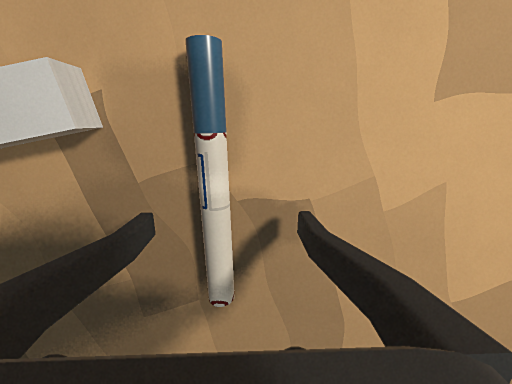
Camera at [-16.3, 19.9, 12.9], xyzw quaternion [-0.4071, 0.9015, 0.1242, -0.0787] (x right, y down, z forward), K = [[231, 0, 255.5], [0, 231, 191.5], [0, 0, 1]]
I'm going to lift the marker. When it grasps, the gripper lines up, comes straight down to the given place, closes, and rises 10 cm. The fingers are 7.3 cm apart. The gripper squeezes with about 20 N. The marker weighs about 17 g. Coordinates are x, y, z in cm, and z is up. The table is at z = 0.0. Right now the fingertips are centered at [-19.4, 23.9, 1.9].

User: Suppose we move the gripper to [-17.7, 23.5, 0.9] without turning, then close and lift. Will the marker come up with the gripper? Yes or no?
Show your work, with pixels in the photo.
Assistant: Open fingertips: [142, 189] and [280, 189]
Their height above the table: 0.9 cm
Way in: clear.
The fingers overlap it by 0.7 cm from their tips.
Width at the pads: 1.5 cm
Once gripped, the pads press on it about 5° from head-on.
Weight: about 17 g
Center of mass: [214, 189], 0.0 cm horizontally from the middle of where it's gripped
The pads can hold that.
Answer: Yes
